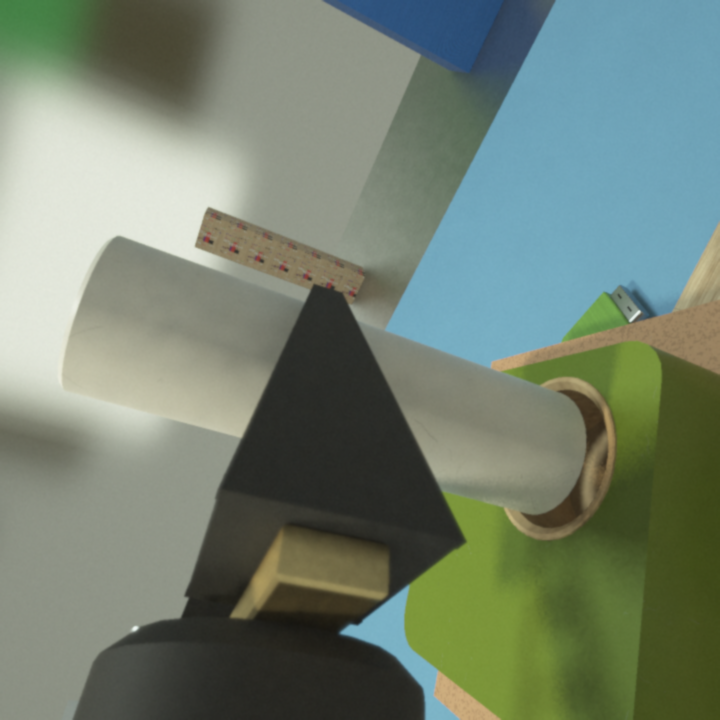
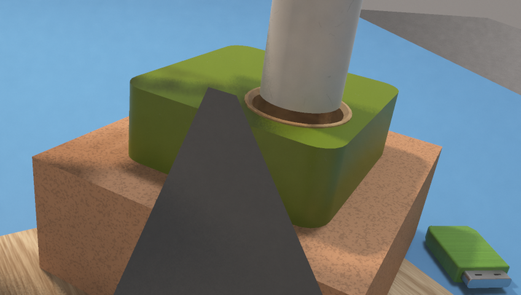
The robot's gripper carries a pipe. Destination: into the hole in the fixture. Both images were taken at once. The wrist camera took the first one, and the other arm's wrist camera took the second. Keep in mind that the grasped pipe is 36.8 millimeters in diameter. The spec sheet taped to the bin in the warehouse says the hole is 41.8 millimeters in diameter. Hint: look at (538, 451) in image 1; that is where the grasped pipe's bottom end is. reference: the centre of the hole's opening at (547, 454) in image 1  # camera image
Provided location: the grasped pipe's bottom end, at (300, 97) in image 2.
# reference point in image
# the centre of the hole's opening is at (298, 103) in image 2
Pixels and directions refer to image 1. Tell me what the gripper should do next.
It's lined up and straight, so guide it straight in.
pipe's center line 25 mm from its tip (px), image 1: (467, 429)
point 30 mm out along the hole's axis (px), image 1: (462, 428)
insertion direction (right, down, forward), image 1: [0.91, 0.30, 0.30]
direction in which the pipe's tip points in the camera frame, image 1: [0.91, 0.30, 0.30]
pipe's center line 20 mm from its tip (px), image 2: (307, 53)
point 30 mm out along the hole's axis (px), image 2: (309, 38)
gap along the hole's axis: 0.003 m
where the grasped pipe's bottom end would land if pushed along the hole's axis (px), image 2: (299, 103)
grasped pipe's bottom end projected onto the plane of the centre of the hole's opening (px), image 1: (547, 453)
